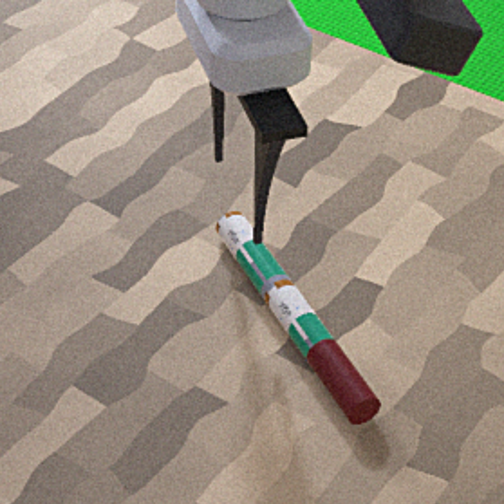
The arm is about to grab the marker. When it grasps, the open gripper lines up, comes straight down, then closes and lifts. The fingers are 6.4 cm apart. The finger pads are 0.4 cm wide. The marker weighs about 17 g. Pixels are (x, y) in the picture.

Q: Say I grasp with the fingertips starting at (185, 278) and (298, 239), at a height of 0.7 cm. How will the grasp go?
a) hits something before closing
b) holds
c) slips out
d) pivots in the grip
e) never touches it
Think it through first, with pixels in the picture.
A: Way in: clear.
The fingers overlap it by 0.9 cm from their tips.
Width at the pads: 1.5 cm
Once gripped, the pads press on it head-on.
Weight: about 17 g
Center of mass: (292, 310), 4.4 cm horizontally from the middle of where it's gripped
The pads can hold that.
Answer: b
